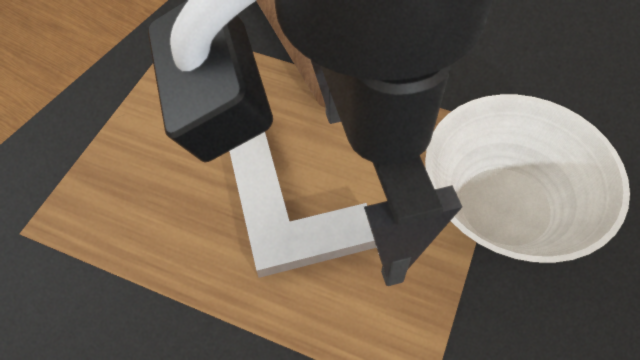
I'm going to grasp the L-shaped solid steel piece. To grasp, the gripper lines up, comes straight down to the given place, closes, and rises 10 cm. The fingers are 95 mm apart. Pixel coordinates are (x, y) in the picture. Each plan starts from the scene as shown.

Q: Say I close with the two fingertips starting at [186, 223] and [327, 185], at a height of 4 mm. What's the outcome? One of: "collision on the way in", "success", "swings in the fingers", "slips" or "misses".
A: success

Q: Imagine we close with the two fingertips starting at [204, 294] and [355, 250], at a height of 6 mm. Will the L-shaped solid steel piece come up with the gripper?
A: No

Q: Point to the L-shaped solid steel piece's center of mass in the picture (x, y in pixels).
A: [279, 198]

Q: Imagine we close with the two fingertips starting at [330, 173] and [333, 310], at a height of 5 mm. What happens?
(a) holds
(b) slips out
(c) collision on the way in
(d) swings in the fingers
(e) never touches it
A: d

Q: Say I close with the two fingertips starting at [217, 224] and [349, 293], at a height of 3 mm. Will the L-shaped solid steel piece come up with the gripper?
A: No

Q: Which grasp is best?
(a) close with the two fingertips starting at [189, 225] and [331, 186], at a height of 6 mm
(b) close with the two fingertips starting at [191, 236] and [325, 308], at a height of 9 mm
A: (a)

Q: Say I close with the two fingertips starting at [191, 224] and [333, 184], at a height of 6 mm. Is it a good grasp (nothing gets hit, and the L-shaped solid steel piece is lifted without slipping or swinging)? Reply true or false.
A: true

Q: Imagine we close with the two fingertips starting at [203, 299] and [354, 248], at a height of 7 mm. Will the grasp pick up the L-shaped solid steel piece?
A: No.

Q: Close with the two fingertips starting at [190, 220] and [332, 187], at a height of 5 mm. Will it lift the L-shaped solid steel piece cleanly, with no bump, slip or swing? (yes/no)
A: yes

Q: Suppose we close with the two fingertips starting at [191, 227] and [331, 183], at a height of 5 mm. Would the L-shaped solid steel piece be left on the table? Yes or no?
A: No

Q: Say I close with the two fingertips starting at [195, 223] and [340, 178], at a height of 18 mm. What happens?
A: The fingers miss it, and close on air.

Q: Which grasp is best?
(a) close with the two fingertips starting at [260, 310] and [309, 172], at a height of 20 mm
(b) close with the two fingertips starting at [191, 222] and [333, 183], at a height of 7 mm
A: (b)
